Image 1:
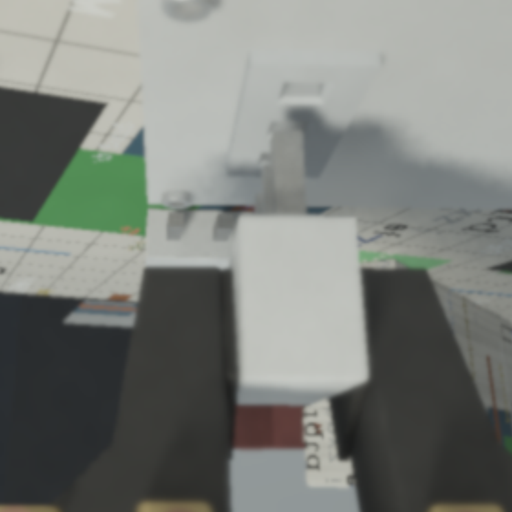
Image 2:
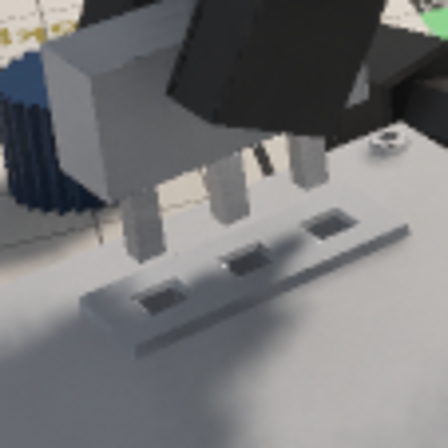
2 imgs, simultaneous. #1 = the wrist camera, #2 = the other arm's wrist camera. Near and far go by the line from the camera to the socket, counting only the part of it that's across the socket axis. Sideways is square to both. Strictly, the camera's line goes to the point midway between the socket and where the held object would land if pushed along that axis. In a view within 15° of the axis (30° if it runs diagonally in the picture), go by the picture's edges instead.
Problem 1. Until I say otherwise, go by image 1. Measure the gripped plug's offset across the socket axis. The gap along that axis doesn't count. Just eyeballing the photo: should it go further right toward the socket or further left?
It should go further right.
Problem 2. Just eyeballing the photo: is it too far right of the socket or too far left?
It's too far left.
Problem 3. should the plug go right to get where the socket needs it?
yes
